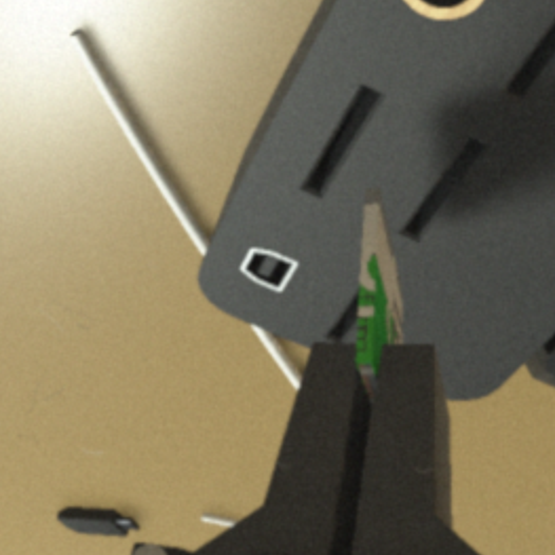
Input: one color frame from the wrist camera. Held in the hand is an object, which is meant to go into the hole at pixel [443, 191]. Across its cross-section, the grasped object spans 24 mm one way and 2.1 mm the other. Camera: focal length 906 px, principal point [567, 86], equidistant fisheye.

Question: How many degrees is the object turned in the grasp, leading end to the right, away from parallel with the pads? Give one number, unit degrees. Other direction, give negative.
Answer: -5
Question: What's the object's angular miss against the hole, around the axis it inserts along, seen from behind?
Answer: 34 degrees counterclockwise
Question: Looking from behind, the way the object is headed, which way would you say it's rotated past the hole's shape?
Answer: Counterclockwise.
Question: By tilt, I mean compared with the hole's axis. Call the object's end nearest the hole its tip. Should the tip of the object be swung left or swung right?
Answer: It should be swung right.
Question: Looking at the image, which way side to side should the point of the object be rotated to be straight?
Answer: Right
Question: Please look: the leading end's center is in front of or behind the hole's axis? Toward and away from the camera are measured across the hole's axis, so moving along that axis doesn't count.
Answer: behind
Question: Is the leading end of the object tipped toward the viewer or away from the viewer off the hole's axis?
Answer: toward
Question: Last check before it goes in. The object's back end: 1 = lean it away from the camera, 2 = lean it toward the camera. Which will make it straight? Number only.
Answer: 2
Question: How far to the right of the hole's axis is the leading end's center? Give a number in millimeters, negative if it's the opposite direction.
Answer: -8.2
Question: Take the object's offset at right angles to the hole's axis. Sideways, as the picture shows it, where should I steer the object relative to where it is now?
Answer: Further right
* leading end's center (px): [384, 239]
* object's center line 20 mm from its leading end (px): [381, 340]
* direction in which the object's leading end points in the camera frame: [-0.11, -0.62, 0.77]
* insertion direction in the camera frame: [-0.02, -0.58, 0.82]
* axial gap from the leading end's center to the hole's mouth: 11.2 mm
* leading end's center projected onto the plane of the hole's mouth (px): [393, 192]
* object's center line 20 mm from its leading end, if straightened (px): [367, 335]
